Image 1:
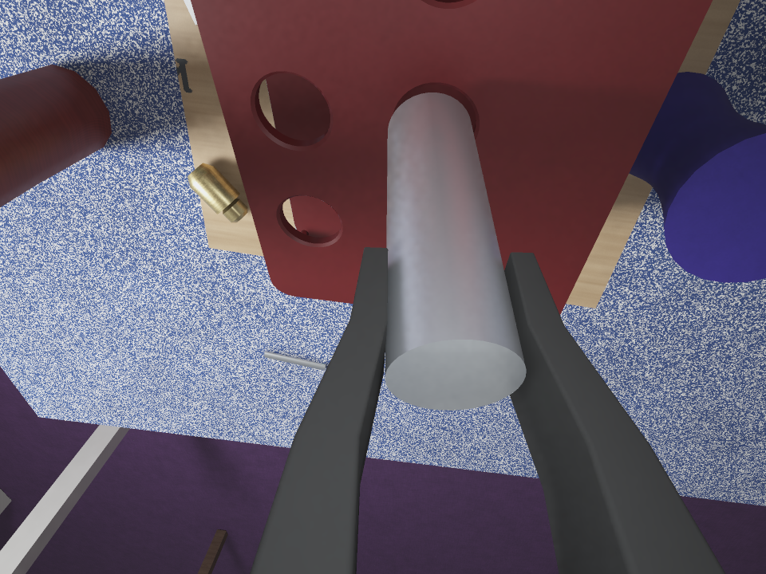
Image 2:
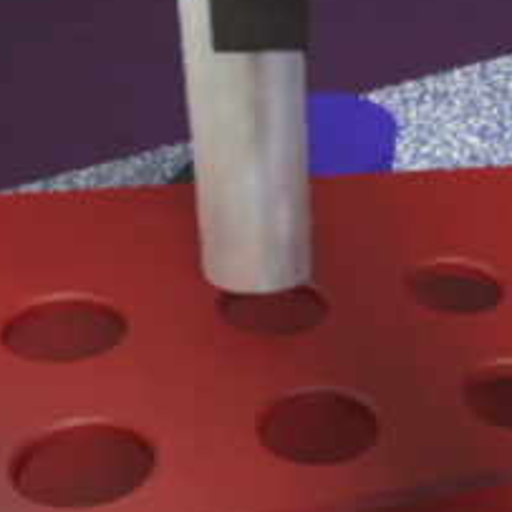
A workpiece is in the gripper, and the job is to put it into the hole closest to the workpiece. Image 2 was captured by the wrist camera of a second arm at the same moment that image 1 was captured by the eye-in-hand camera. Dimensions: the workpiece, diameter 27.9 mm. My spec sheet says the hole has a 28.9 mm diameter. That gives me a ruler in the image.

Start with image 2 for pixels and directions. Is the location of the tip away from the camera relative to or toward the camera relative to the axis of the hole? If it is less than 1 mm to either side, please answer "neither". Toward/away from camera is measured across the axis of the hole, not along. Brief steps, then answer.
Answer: Image 2: tip at (258, 270), hole at (275, 304)
Image 1: tip at (429, 133), hole at (435, 125)
Let g be the gap along the axis, d the offset away from image 2's camera, and s the offset to the right in image 2
s ≈ -4.1 mm
In image 2 it looks 9.3 mm out along the axis: 0.82 g + 0.58 d = 9.3
In image 1 it looks -1.5 mm across the axis (right is positive): 0.99 d - 0.12 s = -1.5
Solving: g = 12.8 mm, d = -2.0 mm
So: toward
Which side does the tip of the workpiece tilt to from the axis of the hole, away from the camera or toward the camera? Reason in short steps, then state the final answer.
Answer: If it were straight, the workpiece would be seen about 57° from end-on
It's seen about 65° from end-on
Its rear end leans 65 - 57 = 8° away from the camera, so its tip points toward the camera
So: toward
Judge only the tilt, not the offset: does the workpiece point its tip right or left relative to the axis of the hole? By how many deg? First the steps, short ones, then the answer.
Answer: Tip at (258, 270)
50 mm back along its center line: (246, 90)
If it were straight, that would be at (253, 101)
The difference has a component of 7.1 px left
At about 4.25 px/mm, that's 7.1 / 4.25 = 1.7 mm
Its rear end leans asin(1.7 / 50) = 2° that way, so its tip points right
So: right, 2 degrees
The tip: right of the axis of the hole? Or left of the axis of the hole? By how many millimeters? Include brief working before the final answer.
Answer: Tip at (258, 270), hole at (275, 304)
Gap along the axis ≈ 12.7 mm
Pushed straight in, it lands at (259, 308)
Its miss has a component of 15.2 px left
Scale that way ≈ 3.75 px/mm
Offset = 15.2 / 3.75 = 4.1 mm
So: left, 4.1 mm
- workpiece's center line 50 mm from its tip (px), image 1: (439, 234)
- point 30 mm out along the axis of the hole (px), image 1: (426, 175)
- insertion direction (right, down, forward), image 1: [0.16, -0.75, 0.64]
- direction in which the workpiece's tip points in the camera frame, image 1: [0.01, -0.75, 0.66]
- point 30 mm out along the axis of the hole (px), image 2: (273, 212)
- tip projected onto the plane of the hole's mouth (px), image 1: (432, 114)
